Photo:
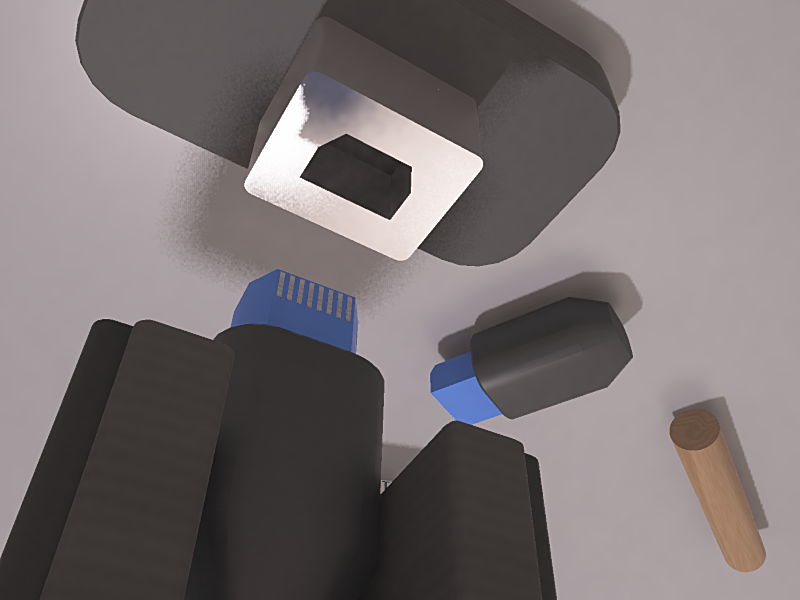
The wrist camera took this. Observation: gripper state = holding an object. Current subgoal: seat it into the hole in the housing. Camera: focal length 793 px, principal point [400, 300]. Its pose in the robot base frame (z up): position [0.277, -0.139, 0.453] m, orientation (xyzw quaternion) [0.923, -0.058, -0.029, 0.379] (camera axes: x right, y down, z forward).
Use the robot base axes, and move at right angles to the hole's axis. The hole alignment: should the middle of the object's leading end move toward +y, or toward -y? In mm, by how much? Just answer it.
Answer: +y, 1.8 mm

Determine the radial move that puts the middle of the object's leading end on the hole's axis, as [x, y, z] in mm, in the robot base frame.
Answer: [5.9, 1.8, 0.0]

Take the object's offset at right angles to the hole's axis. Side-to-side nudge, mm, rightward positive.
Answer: 5.2 mm

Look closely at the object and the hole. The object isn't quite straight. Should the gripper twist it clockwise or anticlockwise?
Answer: clockwise

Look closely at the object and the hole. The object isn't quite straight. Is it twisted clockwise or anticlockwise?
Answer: anticlockwise

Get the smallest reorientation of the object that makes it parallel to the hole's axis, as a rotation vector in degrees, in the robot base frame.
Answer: [0, 0, 0]

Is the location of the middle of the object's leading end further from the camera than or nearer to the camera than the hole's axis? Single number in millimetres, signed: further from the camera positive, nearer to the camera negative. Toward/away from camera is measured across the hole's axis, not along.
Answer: 3.3

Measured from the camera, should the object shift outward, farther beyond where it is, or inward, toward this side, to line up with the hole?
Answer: Inward

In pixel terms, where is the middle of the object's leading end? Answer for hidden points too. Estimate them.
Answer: [302, 305]

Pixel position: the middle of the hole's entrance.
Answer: [362, 175]

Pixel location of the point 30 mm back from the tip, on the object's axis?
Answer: [264, 571]

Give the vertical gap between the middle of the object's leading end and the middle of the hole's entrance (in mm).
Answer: 20.1 mm

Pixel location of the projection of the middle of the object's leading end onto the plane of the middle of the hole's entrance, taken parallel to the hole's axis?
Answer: [318, 192]
